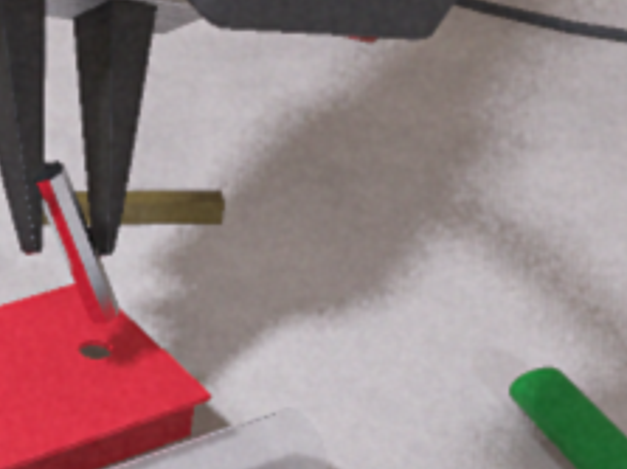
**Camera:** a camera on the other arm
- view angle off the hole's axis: 53.0°
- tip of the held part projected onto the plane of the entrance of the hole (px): [102, 344]
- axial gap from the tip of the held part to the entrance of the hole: 10.1 mm
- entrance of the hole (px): [95, 349]
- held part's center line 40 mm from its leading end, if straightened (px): [114, 180]
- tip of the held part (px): [104, 313]
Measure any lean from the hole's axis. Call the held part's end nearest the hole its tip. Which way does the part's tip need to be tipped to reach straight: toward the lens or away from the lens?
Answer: Toward the lens, by 7.3°.
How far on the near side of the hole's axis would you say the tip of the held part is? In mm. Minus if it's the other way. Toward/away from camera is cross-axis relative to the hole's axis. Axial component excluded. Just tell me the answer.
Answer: -2.5
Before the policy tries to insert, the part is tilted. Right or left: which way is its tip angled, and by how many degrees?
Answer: Right, 19.4 degrees
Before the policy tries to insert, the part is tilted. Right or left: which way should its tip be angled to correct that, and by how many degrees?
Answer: Left, 19.4 degrees
